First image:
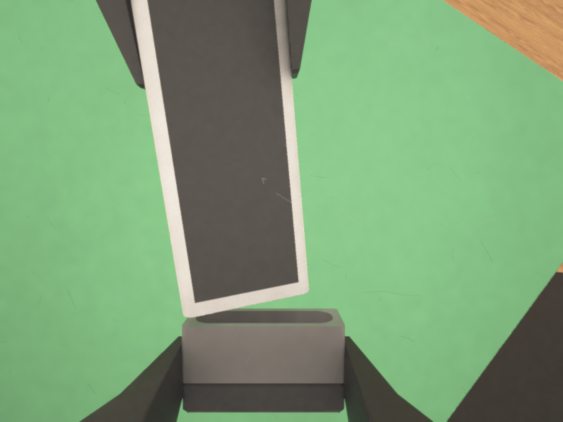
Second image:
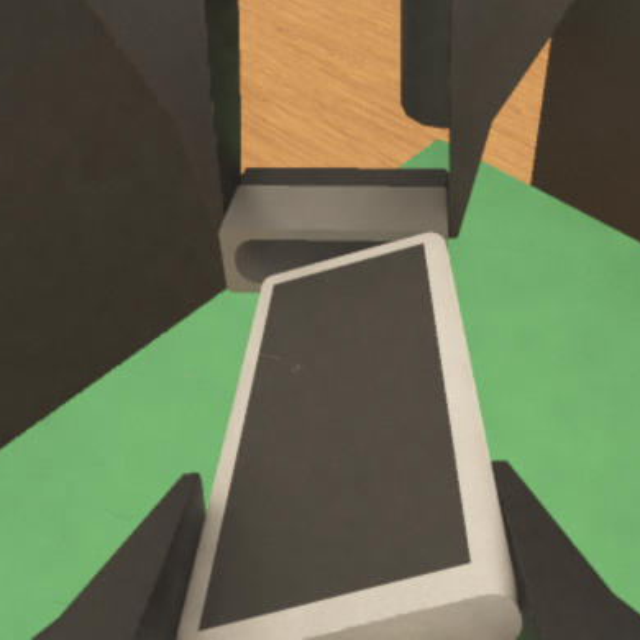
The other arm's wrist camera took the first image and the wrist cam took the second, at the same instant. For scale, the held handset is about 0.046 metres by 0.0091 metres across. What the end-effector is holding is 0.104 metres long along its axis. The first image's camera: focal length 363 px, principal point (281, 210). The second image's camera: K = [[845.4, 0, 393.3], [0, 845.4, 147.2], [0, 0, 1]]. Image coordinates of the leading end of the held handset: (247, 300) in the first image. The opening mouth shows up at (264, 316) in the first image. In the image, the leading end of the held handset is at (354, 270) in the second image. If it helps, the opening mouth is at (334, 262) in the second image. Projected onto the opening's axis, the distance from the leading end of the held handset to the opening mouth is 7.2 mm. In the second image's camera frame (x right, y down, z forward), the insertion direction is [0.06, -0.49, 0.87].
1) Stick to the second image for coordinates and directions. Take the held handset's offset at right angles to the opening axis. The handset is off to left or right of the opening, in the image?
Right

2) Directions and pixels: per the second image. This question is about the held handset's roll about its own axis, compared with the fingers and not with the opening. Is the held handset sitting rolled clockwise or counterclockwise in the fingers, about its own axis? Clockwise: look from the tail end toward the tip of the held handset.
counterclockwise

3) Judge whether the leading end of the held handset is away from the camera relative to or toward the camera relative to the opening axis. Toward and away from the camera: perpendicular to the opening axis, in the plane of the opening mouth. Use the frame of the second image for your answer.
toward

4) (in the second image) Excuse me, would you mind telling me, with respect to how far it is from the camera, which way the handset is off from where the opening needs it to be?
Too near the camera

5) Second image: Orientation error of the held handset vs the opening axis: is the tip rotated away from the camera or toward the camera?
away

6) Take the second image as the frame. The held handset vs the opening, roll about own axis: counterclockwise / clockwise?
counterclockwise

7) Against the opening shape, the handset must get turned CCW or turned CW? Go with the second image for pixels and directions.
CW
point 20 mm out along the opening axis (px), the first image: (264, 263)
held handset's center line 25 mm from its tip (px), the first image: (239, 234)
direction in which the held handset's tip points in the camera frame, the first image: [0.09, 0.97, 0.22]
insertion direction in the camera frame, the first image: [0.00, 1.00, 0.04]
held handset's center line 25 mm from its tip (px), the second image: (352, 324)
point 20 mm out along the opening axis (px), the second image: (324, 316)
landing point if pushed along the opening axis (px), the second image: (357, 252)
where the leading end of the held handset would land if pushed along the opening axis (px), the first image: (248, 319)
